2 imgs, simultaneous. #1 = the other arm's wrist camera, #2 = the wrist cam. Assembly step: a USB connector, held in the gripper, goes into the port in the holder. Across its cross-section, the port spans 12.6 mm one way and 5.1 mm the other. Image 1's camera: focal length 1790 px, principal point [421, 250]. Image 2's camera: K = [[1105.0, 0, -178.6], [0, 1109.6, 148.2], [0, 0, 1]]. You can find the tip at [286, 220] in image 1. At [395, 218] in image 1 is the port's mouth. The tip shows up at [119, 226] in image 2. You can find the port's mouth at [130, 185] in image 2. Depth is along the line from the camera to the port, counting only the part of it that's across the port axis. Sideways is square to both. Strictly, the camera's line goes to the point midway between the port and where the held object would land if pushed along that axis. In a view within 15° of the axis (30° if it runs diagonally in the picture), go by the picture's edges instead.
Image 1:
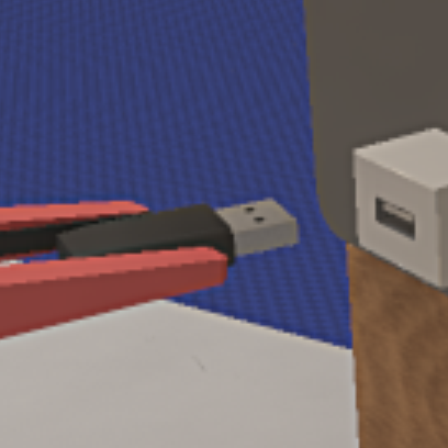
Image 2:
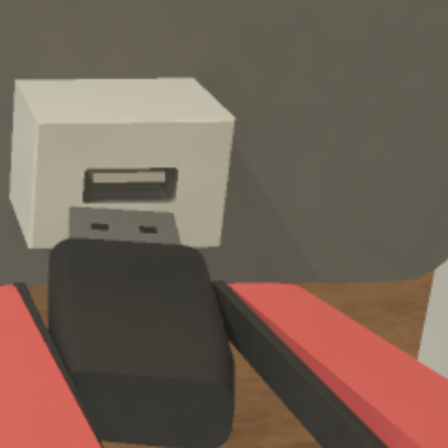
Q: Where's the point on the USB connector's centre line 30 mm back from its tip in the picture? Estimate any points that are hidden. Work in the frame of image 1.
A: [119, 254]

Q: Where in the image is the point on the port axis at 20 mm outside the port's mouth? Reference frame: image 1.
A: [299, 246]

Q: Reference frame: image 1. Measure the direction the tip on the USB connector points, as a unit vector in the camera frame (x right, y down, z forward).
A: [0.91, -0.19, 0.37]

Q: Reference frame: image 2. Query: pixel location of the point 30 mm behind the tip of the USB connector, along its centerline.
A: [137, 357]

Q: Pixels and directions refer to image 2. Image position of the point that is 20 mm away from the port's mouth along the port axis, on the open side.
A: [172, 250]

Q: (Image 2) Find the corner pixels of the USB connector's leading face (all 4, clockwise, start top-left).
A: [68, 205], [174, 211], [170, 246], [66, 239]

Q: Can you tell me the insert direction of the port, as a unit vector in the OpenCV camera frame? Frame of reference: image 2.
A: [0.01, -0.35, 0.94]

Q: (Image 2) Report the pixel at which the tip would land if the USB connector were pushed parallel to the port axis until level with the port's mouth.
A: [86, 168]

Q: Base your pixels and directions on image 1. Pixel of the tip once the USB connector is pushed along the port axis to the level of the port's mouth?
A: [375, 195]

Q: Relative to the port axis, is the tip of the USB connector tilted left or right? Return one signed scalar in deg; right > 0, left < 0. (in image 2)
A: 9

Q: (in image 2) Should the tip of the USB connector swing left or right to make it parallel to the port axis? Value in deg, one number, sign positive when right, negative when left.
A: -9

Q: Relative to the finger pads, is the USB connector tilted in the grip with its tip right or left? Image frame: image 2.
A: Right

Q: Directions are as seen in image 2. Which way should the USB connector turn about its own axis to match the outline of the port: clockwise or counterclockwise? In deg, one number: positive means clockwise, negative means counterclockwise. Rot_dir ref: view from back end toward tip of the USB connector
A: 0

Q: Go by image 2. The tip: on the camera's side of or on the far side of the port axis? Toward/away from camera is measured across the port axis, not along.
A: Camera's side

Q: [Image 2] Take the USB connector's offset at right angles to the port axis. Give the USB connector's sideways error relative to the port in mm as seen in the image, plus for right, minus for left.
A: -3.7 mm

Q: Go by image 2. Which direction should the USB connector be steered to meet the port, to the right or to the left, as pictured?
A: It should be steered to the right.

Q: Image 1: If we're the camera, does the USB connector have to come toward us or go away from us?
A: toward us

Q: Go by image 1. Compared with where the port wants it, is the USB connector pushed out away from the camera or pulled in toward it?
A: Pushed out
